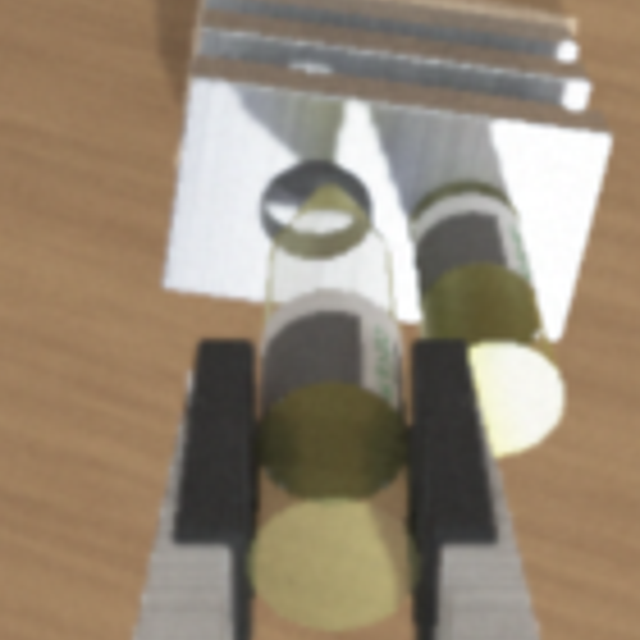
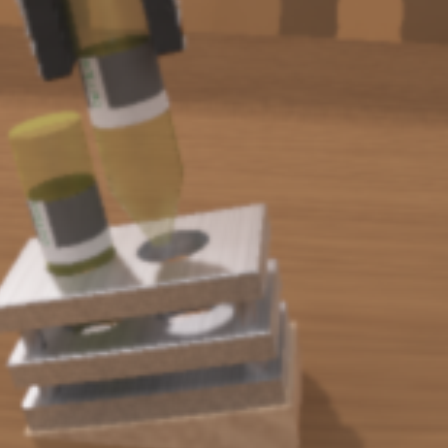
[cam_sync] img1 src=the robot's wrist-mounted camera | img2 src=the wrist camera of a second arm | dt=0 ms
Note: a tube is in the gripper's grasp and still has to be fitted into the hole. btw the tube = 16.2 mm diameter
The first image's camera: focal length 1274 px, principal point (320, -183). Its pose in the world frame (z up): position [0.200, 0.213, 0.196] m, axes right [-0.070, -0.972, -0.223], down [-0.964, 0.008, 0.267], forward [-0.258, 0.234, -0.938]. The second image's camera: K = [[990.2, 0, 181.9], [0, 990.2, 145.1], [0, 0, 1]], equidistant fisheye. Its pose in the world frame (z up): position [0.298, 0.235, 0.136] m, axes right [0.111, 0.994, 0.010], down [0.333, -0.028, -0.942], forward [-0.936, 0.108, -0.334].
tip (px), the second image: (161, 241)
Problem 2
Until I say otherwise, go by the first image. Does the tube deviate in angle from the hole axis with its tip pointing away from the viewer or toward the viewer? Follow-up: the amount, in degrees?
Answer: 0°
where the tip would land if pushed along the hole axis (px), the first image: (329, 182)
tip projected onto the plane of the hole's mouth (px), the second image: (165, 256)
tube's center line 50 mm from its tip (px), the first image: (333, 488)
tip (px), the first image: (329, 196)
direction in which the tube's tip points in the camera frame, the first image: [0.00, -0.31, 0.95]
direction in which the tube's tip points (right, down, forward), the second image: [0.21, 0.93, 0.30]
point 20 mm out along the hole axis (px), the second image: (152, 162)
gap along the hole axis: 3.4 mm
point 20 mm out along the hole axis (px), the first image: (316, 305)
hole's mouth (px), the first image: (316, 211)
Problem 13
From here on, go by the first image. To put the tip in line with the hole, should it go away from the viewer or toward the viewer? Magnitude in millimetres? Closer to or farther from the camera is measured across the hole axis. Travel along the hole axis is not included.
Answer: away, 4.8 mm
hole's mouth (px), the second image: (172, 245)
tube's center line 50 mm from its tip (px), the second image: (107, 18)
